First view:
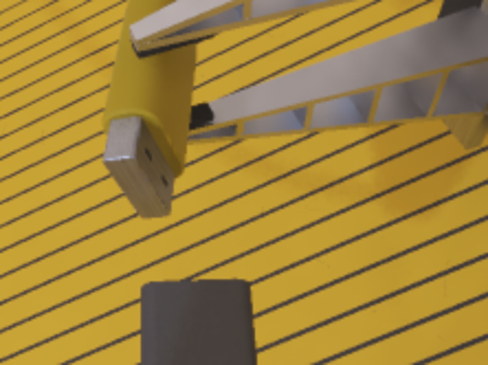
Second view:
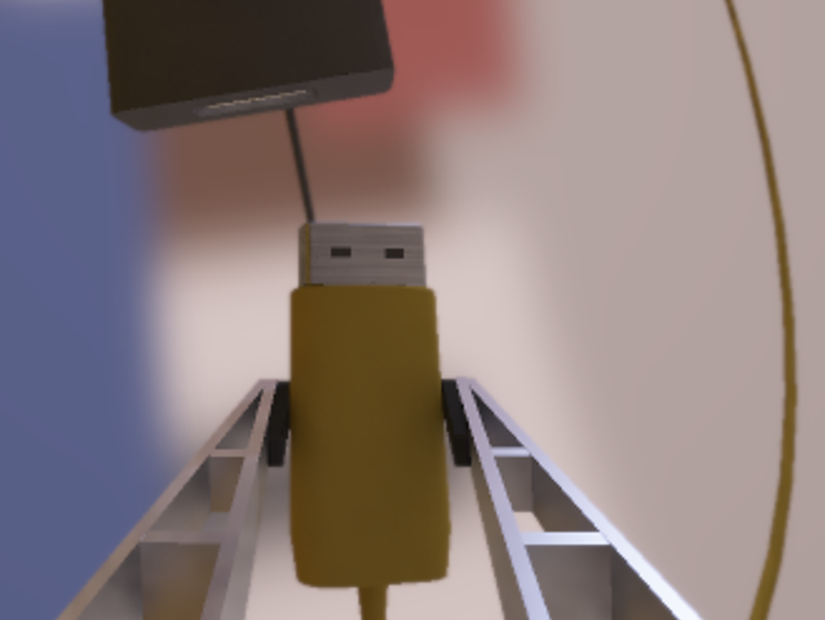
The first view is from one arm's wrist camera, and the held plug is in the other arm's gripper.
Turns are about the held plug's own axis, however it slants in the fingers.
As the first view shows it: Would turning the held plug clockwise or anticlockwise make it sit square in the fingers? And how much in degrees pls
17° clockwise
